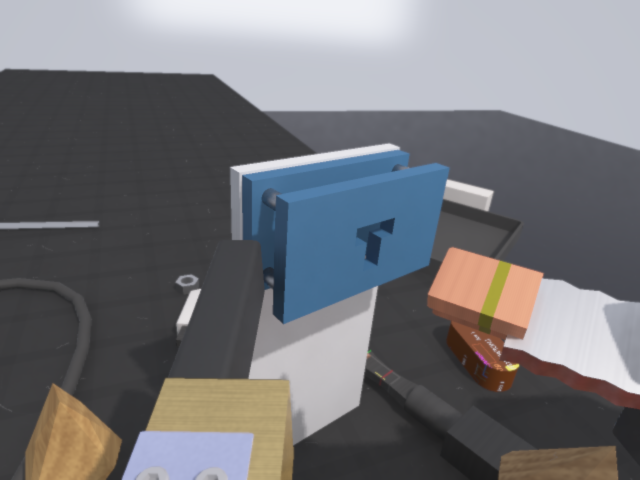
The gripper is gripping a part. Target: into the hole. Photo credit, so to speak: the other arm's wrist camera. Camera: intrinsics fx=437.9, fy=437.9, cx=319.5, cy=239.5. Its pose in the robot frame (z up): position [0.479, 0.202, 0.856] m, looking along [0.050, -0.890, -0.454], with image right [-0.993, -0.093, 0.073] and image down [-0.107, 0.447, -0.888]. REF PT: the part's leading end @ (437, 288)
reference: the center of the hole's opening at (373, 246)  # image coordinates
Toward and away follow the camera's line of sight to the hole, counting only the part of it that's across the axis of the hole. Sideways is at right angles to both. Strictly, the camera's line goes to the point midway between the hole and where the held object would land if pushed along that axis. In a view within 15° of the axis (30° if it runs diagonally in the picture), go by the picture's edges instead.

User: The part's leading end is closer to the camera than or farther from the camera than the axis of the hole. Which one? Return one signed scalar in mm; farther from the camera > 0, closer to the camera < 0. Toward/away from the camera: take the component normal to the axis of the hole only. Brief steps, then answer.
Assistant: Tip at (437, 288), hole at (373, 246)
Gap along the axis ≈ 31.2 mm
Pushed straight in, it lands at (349, 236)
Its miss has a component of 25.4 px closer to the camera
Scale that way ≈ 2.11 px/mm
Offset = 25.4 / 2.11 = 12.0 mm
Final answer: -12.0
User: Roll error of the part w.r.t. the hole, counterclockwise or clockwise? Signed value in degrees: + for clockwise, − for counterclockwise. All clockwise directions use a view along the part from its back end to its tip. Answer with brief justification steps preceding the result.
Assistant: Across its tip, its midline runs from (426, 311) to (447, 267)
Matched to the hole, that would run from (428, 302) to (445, 276)
So it's rolled about 24° counterclockwise
Final answer: -24
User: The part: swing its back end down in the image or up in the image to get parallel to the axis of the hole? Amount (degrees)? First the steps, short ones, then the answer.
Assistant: Tip at (437, 288)
30 mm back along its center line: (579, 335)
If it were straight, that would be at (563, 363)
The difference has a component of 33.1 px up in the image
At about 5.07 px/mm, that's 33.1 / 5.07 = 6.5 mm
Its back end leans asin(6.5 / 30) = 13° that way, so its tip points down in the image
Final answer: Down, 13°
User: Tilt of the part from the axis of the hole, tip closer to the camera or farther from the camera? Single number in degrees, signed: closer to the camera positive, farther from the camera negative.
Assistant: +18
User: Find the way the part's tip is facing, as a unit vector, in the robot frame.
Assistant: [0.91, -0.42, -0.01]
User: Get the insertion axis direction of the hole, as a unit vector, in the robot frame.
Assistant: [0.69, -0.73, 0.00]
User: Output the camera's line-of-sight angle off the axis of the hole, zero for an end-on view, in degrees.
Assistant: 53°
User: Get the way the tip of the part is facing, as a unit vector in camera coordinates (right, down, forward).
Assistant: [-0.86, -0.28, 0.42]
